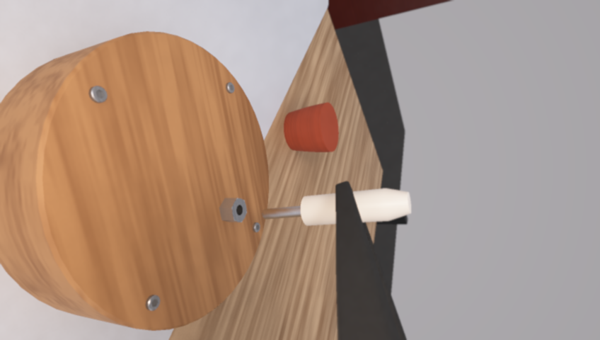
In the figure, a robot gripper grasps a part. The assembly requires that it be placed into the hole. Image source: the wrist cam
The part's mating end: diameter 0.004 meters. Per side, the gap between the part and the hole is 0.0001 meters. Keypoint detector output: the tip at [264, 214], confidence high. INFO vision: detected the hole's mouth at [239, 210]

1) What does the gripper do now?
Swing the part's tail end 4° down in the image, pivoting on its tip. Move the part 2 mm up in the image. Then slide it straight in.
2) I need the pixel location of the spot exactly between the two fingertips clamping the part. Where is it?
[350, 201]
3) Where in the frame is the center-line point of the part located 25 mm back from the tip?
[324, 209]
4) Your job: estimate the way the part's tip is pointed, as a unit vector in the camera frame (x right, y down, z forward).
[-0.90, 0.12, 0.41]
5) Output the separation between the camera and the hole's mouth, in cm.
13.9 cm
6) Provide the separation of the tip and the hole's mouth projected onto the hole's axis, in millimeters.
12
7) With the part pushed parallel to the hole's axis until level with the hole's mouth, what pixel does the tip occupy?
[239, 213]
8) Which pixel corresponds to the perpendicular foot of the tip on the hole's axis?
[264, 210]
